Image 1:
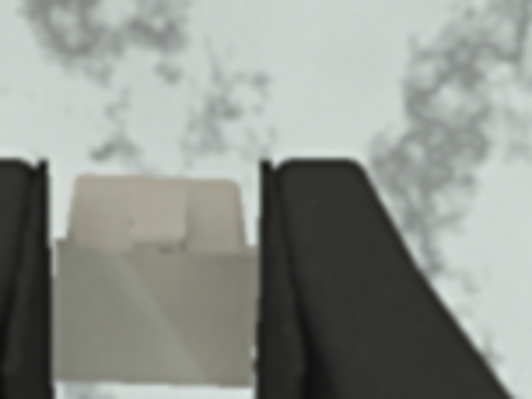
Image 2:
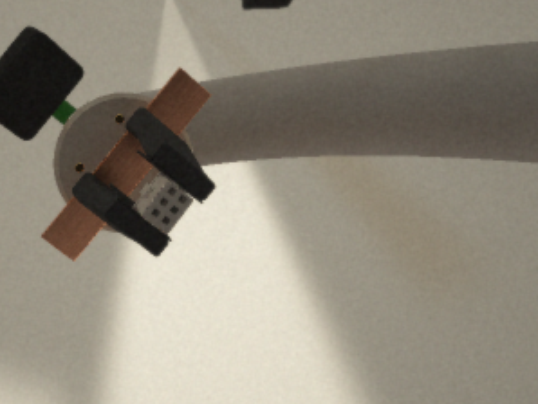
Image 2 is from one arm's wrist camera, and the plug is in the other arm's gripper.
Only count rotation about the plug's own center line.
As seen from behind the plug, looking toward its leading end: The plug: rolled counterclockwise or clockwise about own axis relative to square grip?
clockwise

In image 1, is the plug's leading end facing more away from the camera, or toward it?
away

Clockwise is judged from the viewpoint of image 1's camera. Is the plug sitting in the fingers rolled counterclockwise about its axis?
no
